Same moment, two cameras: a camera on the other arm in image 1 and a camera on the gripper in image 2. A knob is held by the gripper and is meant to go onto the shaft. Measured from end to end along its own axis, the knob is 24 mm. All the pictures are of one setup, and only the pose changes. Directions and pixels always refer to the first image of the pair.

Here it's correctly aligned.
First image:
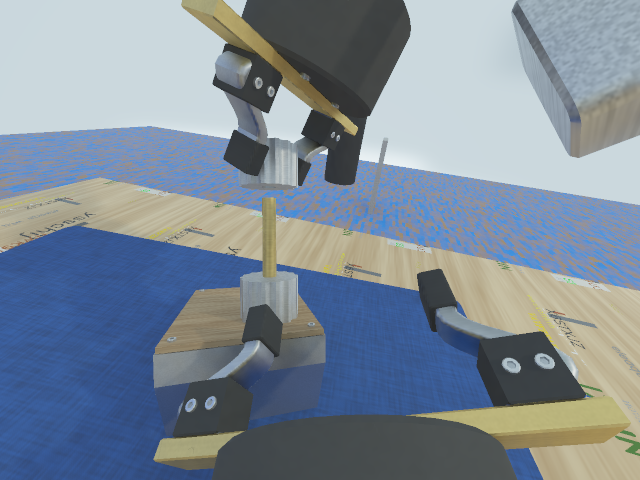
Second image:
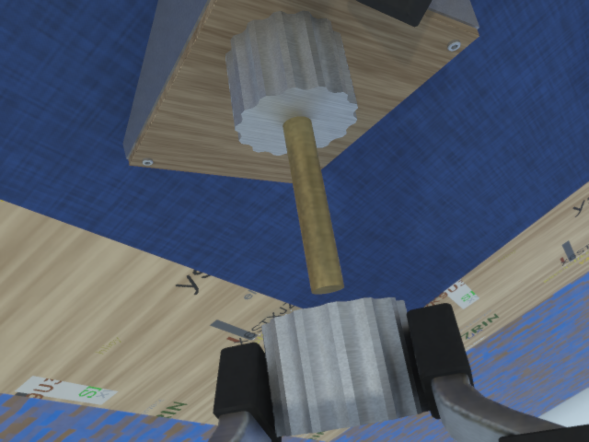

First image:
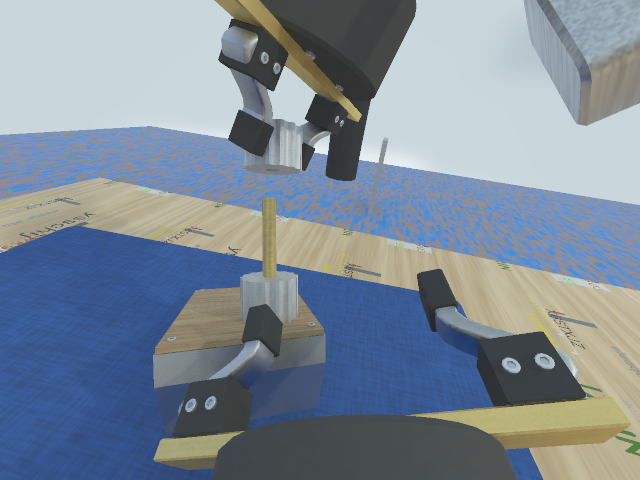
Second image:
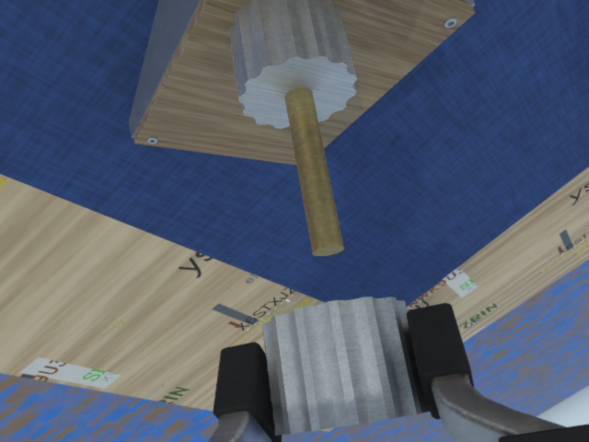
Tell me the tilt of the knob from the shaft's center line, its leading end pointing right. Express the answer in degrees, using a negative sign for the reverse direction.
-1
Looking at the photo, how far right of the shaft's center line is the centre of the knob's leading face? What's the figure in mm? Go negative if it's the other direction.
2.3
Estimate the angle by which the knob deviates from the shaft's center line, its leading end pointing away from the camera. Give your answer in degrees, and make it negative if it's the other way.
0
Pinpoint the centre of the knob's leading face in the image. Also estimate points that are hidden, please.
(272, 170)
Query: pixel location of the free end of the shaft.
(269, 198)
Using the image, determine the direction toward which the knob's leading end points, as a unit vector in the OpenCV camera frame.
[-0.02, 1.00, 0.05]
